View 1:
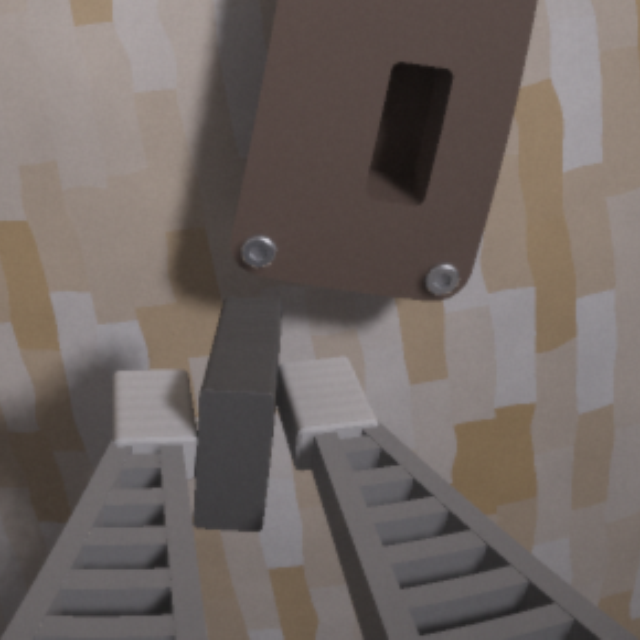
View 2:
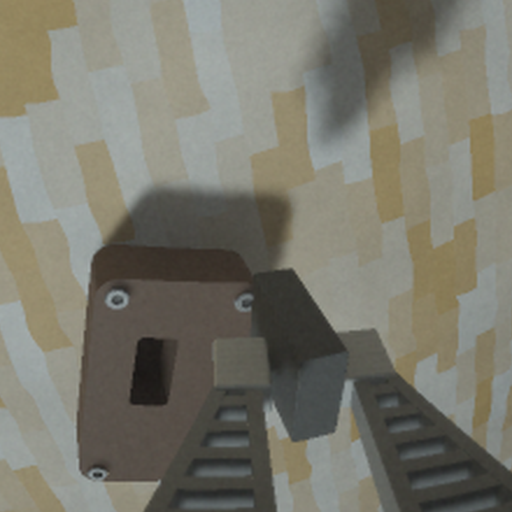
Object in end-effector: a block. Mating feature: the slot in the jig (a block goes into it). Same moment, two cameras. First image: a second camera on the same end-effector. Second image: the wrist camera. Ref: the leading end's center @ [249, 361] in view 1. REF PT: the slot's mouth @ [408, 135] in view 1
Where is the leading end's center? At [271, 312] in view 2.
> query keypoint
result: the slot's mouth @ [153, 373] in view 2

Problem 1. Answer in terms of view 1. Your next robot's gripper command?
Tilt the block's back end 3 degrees away from the viewer, pivoting on its leading end. Turn it 10 degrees clockwise, as seen from its back end. Move the block 28.3 mm to the right and 30.4 mm toward the viewer. Then guide it straight in.
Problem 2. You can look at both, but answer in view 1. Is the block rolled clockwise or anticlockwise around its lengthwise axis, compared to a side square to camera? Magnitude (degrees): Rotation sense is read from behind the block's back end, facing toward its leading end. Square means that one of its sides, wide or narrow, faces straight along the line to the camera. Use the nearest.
Anticlockwise, 5 degrees
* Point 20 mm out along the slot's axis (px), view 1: [422, 172]
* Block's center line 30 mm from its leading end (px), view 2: [318, 398]
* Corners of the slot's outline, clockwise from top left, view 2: [137, 337], [179, 338], [167, 405], [128, 405]
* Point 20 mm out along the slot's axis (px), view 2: [165, 420]
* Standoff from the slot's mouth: 22.6 mm
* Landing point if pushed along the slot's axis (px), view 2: [244, 266]
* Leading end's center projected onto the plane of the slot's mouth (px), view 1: [259, 300]
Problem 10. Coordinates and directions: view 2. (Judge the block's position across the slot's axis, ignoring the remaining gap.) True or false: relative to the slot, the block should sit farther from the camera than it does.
True
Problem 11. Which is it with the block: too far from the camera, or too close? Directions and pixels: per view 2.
Too close to the camera, 25.3 mm.
